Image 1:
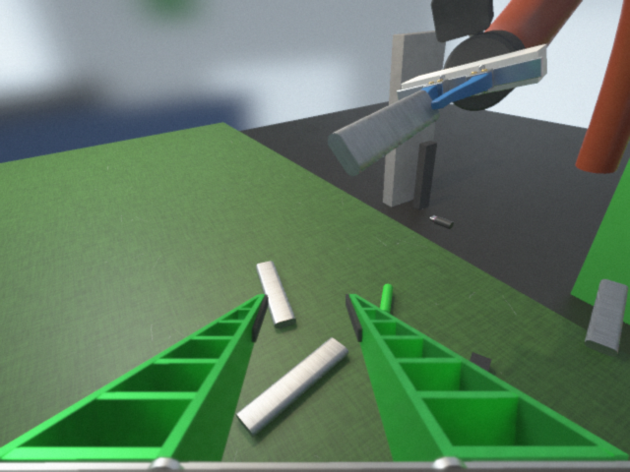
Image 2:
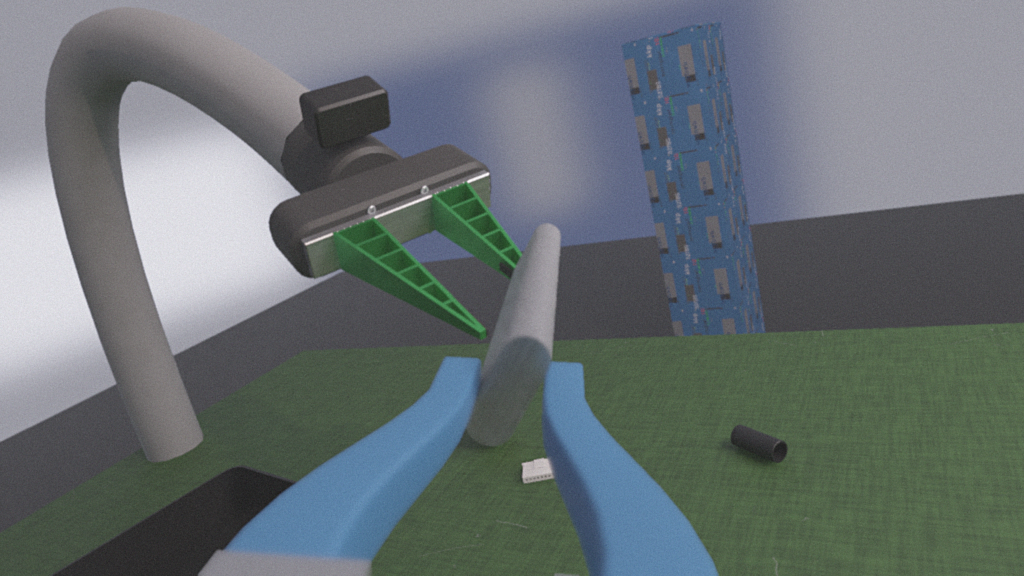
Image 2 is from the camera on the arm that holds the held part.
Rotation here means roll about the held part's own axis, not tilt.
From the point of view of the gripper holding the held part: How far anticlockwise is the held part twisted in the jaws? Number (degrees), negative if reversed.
-25
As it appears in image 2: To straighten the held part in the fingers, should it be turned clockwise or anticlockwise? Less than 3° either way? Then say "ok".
Anticlockwise
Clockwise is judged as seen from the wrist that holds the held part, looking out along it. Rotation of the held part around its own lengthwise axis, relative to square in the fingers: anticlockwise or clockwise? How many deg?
25° clockwise
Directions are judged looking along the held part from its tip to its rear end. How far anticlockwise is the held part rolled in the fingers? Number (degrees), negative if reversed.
25
